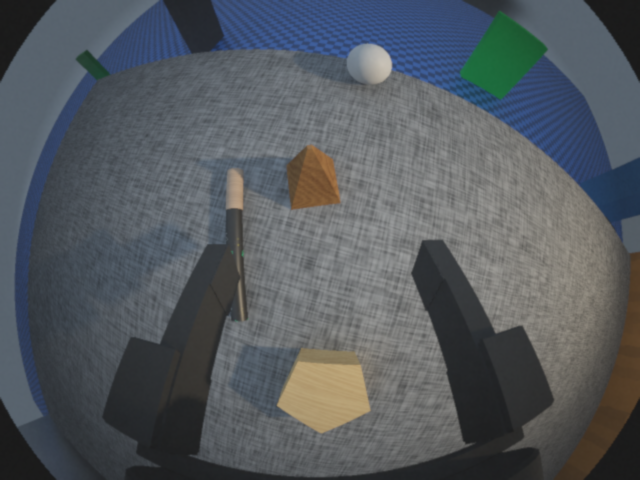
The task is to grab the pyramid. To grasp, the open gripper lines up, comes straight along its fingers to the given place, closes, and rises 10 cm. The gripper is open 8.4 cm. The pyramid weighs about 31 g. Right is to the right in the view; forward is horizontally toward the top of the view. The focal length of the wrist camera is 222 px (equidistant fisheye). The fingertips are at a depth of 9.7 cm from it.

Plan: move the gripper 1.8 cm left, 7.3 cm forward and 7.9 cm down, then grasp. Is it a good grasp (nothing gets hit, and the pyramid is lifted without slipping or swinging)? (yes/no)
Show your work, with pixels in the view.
Open fingertips: [254, 180] and [351, 177]
Their height above the table: 2.1 cm
Way in: clear.
The fingers overlap it by 2.0 cm from their tips.
Width at the pads: 3.6 cm
Once gripped, the pads press on it about 20° from head-on.
Weight: about 31 g
Center of mass: [312, 175]
The pads can hold that.
Answer: yes
